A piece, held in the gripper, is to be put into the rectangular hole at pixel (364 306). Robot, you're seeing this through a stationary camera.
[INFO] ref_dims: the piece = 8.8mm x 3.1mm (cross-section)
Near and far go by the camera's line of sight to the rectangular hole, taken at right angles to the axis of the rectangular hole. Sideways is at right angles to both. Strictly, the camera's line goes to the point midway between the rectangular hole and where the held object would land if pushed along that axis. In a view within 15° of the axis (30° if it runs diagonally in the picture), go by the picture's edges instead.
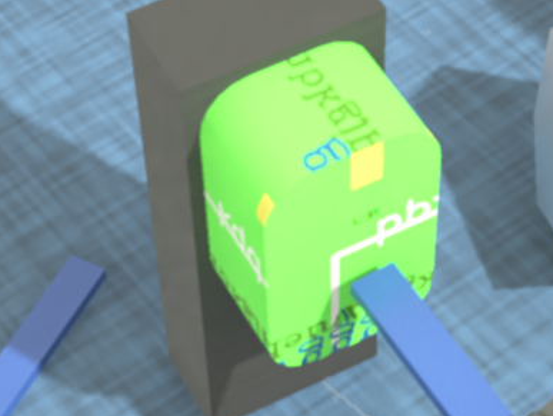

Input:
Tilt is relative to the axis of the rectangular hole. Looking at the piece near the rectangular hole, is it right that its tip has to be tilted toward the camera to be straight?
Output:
No
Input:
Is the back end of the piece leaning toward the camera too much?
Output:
No
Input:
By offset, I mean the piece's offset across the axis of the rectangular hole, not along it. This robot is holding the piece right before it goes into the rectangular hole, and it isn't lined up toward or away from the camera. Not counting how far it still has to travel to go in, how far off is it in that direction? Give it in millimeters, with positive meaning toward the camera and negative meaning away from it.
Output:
+12 mm
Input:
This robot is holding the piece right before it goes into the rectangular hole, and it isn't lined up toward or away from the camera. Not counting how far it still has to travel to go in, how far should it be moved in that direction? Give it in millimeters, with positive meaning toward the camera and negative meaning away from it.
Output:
-12 mm
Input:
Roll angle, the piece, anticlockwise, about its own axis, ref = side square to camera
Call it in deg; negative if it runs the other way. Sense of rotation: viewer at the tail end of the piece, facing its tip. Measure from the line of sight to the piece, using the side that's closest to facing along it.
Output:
-21
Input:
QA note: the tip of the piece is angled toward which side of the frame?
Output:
Left
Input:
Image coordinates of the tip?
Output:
(371, 277)
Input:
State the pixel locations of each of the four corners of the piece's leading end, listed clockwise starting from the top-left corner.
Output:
(350, 284), (392, 261), (391, 270), (350, 293)
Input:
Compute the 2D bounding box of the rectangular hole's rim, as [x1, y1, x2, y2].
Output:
[339, 288, 388, 324]
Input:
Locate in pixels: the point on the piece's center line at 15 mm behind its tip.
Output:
(420, 341)
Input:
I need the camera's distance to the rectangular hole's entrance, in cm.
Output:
34.0 cm
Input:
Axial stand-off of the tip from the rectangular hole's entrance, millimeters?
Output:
3 mm
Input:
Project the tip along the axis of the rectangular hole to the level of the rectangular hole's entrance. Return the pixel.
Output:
(363, 265)
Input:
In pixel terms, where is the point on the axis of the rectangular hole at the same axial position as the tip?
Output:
(372, 318)
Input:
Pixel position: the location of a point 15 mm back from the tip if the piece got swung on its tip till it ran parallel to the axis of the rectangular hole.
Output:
(415, 339)
